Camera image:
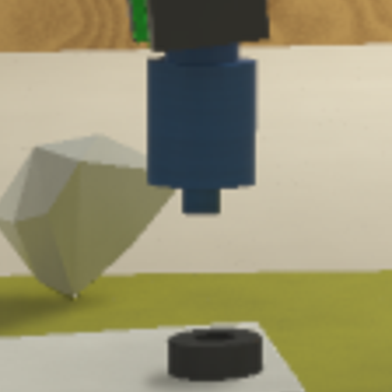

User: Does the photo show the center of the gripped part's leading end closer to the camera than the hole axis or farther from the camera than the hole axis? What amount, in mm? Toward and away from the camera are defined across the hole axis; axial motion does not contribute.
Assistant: Unclear from this view: somewhere between 12.0 mm closer and 4.0 mm farther. A closer look or another angle would help.

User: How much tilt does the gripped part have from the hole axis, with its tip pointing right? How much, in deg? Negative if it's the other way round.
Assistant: -3

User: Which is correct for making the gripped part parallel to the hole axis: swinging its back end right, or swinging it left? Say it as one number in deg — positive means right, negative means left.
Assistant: -3
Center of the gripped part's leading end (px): [201, 213]
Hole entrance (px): [214, 336]
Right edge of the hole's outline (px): [235, 336]
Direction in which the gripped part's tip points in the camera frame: [-0.02, 0.98, 0.19]
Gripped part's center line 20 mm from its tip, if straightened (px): [196, 117]
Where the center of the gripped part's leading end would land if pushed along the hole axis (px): [206, 340]
